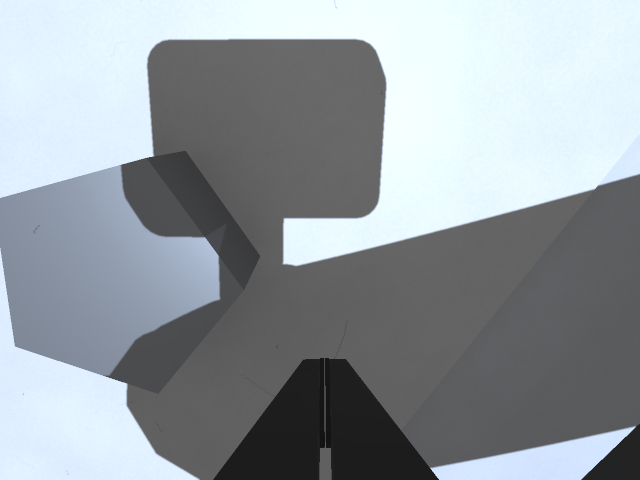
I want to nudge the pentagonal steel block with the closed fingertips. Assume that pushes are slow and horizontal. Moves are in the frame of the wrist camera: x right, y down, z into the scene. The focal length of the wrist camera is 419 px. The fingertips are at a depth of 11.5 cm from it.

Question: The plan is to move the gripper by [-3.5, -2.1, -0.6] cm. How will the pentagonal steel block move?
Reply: It slides along with almost no turn.

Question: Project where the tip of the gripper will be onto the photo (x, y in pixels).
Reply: [190, 289]

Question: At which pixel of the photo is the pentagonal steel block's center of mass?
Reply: [136, 264]
